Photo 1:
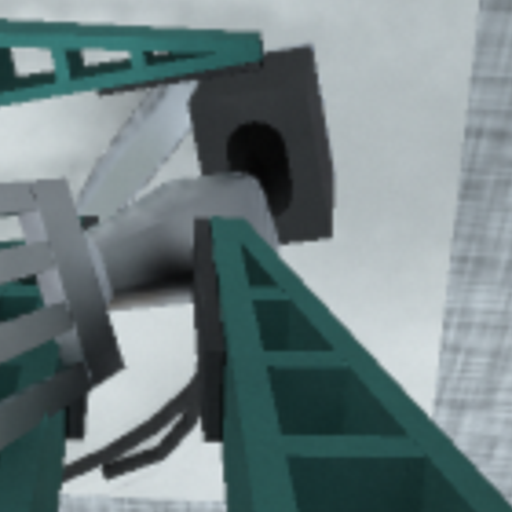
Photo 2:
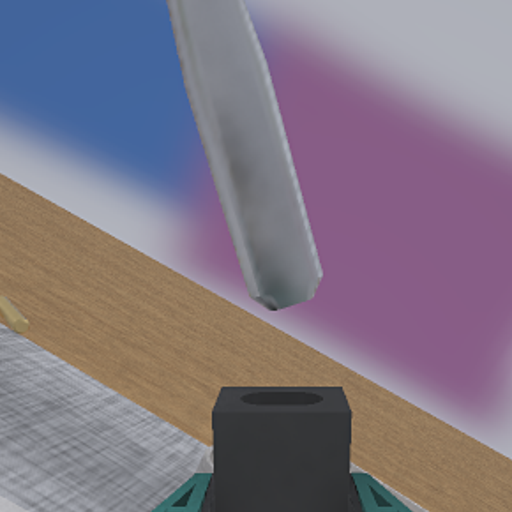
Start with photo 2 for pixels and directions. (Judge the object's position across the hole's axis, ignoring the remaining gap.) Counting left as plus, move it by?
2.1 mm
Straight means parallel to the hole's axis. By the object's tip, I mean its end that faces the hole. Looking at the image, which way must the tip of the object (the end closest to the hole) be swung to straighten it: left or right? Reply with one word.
left
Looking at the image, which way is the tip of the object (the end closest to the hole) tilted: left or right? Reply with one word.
right
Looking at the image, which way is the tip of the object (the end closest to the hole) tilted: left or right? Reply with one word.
right
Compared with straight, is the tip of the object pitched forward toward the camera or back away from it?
The tip is pitched back away from the camera.
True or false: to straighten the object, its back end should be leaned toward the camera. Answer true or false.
false
